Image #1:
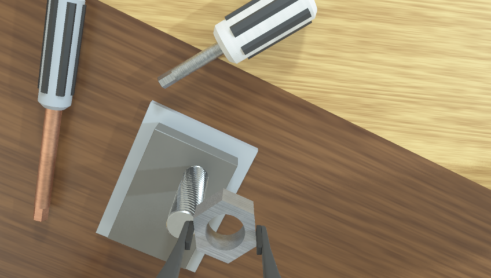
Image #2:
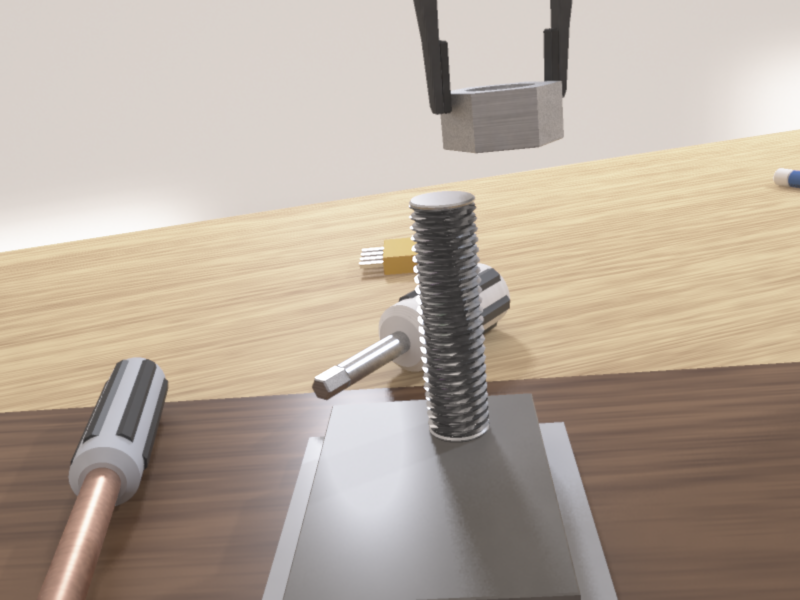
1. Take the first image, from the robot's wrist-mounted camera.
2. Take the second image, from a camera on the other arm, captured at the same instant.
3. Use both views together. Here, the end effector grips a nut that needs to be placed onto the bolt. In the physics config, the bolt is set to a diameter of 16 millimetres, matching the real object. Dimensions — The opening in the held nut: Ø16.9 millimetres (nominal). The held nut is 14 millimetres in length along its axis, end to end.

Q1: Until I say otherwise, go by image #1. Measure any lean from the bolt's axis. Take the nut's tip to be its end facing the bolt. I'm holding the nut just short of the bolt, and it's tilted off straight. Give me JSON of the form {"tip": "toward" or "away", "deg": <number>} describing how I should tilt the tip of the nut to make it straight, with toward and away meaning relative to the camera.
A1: {"tip": "toward", "deg": 2}
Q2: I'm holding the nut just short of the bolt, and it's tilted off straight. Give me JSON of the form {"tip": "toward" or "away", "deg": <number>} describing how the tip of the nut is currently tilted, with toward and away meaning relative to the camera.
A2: {"tip": "away", "deg": 2}
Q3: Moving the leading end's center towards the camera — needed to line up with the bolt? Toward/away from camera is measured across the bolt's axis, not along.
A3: no
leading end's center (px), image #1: (226, 218)
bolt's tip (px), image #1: (182, 225)
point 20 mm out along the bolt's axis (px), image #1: (175, 248)
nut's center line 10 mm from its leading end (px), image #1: (225, 228)
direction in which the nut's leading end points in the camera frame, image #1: [-0.01, -0.26, 0.97]
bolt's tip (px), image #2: (441, 197)
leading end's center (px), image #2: (503, 144)
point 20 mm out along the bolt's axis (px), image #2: (435, 110)
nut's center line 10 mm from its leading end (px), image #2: (500, 102)
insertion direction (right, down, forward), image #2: [0.09, 0.94, 0.33]
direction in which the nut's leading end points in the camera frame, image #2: [0.10, 0.95, 0.29]
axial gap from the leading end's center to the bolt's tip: 8 mm
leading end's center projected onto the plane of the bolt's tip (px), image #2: (505, 177)
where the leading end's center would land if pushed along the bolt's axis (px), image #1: (226, 209)
